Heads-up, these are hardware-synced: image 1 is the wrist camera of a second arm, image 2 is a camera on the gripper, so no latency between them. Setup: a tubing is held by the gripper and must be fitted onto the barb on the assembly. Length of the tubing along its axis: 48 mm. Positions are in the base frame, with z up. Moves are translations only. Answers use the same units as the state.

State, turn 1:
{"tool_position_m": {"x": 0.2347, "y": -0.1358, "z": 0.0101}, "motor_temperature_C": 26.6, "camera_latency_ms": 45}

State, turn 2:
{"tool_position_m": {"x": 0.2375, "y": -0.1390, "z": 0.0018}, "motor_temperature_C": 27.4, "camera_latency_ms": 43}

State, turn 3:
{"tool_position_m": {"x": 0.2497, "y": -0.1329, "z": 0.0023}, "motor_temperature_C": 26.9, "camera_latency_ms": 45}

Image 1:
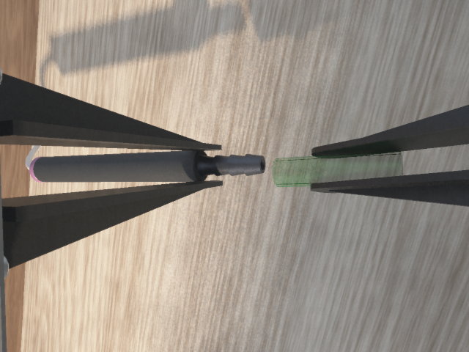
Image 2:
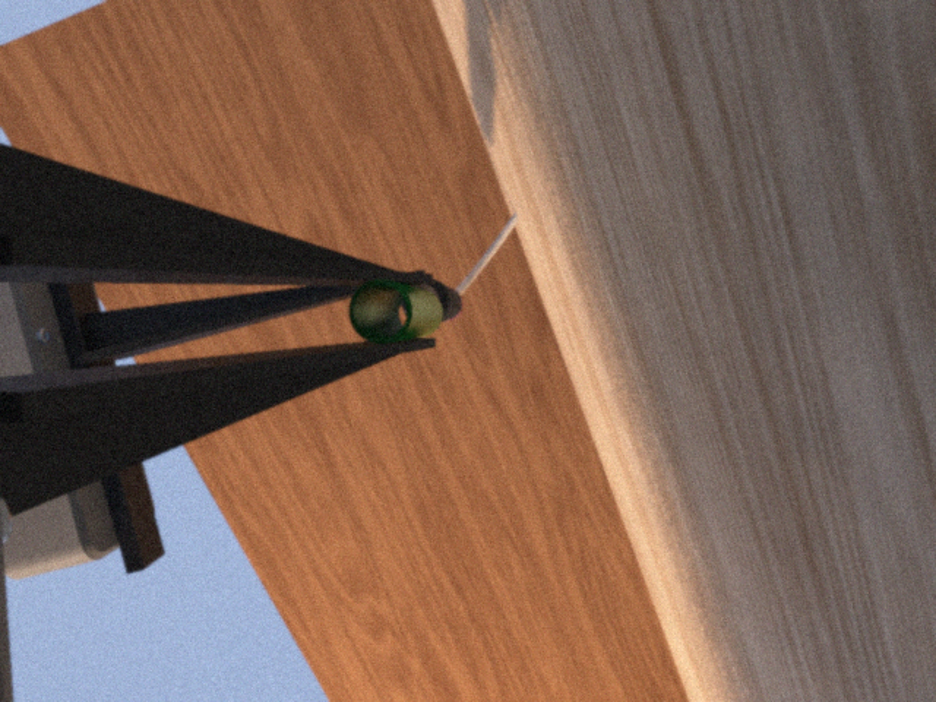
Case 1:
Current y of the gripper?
-0.1329
